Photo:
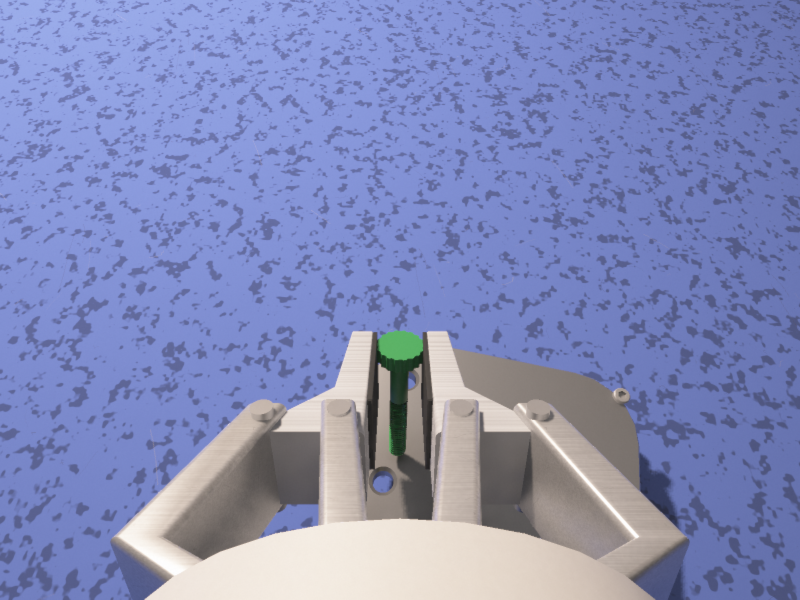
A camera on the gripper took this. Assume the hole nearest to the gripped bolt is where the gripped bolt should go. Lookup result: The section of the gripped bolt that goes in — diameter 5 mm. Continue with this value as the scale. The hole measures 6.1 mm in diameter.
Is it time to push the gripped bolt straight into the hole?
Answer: Not yet. Swing the gripped bolt's rear end 24 degrees down in the image, pivoting on its tip. Shift the gripped bolt 4.1 mm left and 7.9 mm down in the image. Then guide it straight in.
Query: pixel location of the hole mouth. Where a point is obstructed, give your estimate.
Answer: [382, 480]
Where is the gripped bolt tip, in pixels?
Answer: [397, 449]
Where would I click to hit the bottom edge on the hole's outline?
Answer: [382, 491]
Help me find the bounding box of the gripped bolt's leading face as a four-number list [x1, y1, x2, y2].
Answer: [389, 443, 405, 456]
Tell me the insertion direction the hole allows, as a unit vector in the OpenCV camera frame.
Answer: [-0.01, 0.54, 0.84]
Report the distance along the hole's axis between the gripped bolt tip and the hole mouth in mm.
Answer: Can't tell exactly from nearly end-on: roughly 0 to 8 mm. A look from the side would settle it.
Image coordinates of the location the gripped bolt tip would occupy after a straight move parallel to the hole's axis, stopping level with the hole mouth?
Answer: [397, 453]
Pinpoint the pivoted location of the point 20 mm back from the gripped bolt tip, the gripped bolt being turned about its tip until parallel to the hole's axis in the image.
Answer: [397, 426]
